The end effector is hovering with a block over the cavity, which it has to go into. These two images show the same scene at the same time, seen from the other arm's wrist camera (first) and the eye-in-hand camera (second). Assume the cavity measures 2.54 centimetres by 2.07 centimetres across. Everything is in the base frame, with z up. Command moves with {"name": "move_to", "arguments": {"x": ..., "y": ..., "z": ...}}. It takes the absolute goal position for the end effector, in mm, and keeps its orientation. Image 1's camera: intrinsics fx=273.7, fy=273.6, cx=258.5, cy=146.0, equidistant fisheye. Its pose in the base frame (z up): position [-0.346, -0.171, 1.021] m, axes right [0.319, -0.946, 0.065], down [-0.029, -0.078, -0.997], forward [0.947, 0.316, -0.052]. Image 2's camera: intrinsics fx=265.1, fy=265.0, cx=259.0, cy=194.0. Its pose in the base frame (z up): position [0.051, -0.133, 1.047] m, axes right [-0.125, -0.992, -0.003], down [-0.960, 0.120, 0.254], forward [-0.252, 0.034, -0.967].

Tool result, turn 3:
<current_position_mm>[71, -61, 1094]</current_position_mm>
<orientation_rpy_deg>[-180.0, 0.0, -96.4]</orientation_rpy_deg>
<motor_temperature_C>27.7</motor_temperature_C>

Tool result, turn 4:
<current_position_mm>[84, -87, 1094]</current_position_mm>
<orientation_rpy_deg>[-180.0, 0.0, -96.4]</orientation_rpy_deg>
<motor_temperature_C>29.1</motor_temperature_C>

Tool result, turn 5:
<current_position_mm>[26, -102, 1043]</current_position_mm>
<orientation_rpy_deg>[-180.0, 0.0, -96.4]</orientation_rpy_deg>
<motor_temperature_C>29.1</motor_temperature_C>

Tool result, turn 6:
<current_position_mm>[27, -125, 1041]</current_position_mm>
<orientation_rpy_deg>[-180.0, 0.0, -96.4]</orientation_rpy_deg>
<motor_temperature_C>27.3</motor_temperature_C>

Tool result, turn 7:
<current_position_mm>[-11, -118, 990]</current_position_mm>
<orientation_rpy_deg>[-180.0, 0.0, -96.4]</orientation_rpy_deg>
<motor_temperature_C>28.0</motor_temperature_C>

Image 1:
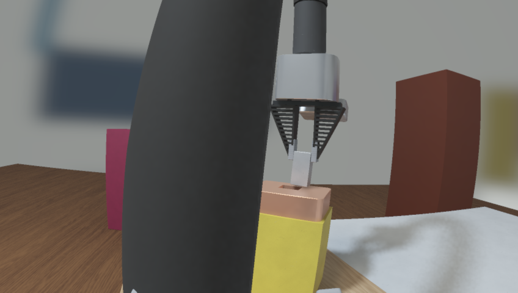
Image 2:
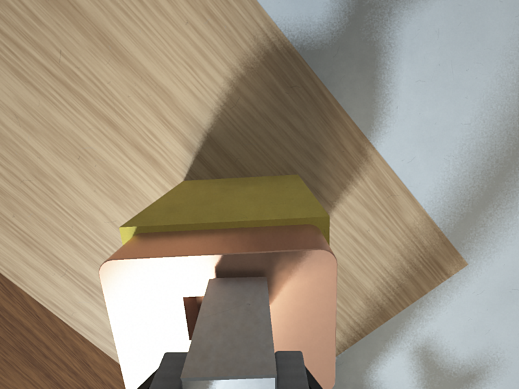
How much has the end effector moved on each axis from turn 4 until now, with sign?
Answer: [-95, -31, -104]
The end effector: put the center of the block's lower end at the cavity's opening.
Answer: {"name": "move_to", "arguments": {"x": -21, "y": -108, "z": 987}}
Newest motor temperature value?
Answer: 28.0 C
